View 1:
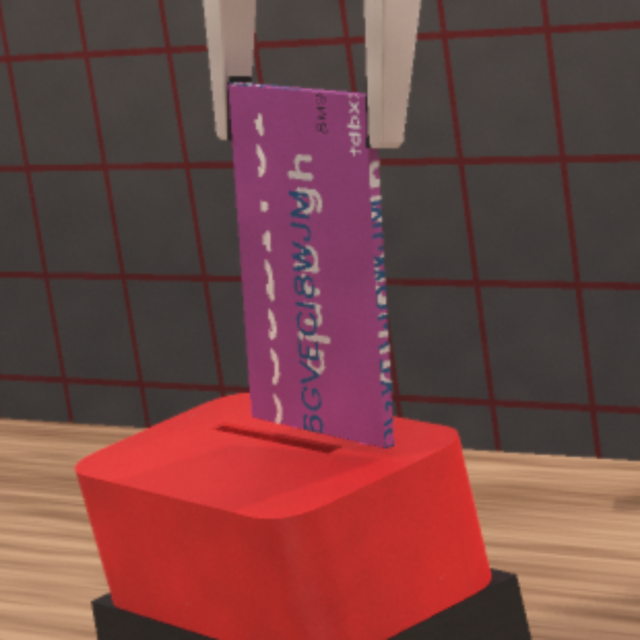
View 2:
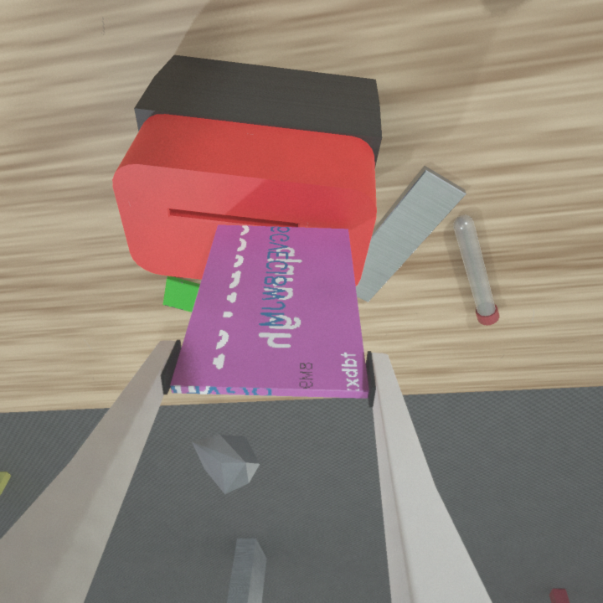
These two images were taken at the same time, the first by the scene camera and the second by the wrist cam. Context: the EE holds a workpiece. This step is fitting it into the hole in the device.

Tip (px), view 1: (321, 431)
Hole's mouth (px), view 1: (274, 437)
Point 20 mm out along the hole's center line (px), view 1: (253, 357)
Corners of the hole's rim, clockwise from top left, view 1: (211, 428), (222, 423), (340, 447), (328, 452)
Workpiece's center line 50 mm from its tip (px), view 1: (307, 215)
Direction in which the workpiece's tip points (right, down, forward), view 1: [0.06, 0.96, 0.28]
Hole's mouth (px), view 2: (233, 220)
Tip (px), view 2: (283, 229)
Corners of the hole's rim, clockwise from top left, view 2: (168, 209), (298, 224), (297, 231), (169, 216)
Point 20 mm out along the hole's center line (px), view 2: (224, 256)
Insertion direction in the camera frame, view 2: [0.07, -0.75, 0.66]
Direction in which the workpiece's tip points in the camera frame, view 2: [0.01, -0.62, 0.78]
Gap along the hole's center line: 3.4 mm
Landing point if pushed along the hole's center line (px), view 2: (284, 224)
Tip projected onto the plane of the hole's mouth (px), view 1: (324, 445)

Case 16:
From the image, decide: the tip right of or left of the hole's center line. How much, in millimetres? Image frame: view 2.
Right, 18.7 mm

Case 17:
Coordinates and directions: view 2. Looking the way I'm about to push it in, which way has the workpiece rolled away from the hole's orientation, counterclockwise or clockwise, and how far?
Counterclockwise, 4°.

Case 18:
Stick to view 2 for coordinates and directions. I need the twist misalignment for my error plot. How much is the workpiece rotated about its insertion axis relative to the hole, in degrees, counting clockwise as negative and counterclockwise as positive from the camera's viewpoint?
4°

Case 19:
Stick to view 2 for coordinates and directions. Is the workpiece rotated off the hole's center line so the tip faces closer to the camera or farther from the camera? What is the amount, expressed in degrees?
Farther, 11°

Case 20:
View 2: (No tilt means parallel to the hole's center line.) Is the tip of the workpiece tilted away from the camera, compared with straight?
Yes

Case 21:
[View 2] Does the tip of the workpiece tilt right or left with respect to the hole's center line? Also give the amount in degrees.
Left, 1°

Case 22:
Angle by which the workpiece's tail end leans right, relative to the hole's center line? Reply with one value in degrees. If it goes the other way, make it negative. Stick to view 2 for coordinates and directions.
+1

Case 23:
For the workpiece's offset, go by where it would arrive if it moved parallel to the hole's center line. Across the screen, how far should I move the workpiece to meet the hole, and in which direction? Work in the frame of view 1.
10.8 mm to the left

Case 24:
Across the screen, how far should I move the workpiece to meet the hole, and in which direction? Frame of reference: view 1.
10.8 mm to the left

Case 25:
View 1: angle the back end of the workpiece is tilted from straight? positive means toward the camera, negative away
-3°

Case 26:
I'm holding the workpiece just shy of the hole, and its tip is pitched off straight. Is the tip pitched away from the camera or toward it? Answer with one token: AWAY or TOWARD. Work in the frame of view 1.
TOWARD
